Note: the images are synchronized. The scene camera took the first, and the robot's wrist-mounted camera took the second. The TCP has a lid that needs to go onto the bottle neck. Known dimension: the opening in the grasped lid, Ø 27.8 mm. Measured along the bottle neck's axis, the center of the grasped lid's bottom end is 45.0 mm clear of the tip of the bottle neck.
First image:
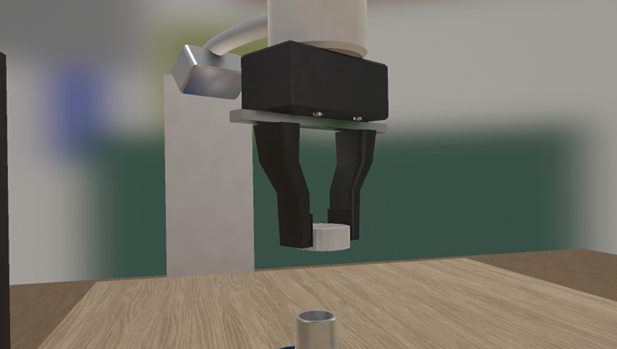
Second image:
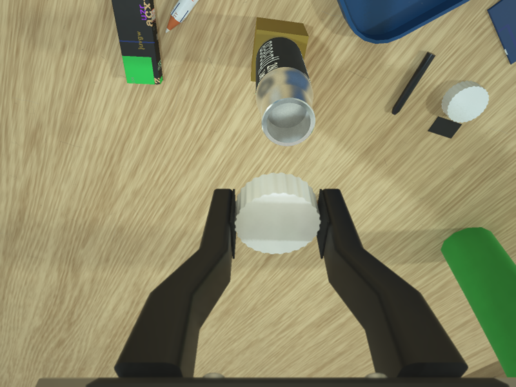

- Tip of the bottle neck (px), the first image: [316, 315]
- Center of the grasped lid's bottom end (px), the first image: [322, 246]
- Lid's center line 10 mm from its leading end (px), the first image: [321, 229]
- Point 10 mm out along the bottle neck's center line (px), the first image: [315, 299]
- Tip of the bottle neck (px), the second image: [288, 123]
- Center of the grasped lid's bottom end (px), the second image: [275, 204]
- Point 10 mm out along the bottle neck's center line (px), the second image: [290, 133]
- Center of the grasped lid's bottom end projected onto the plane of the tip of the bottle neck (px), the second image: [272, 147]
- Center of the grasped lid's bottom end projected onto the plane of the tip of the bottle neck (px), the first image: [323, 322]

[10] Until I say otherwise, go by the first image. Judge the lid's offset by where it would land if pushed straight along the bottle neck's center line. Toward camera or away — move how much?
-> 14.9 mm away from the camera.

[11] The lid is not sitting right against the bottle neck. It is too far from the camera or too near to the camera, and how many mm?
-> Too near to the camera, by 14.9 mm.

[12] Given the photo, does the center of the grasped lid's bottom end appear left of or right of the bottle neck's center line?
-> Right

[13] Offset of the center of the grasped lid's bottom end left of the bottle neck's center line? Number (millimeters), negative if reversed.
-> -4.3
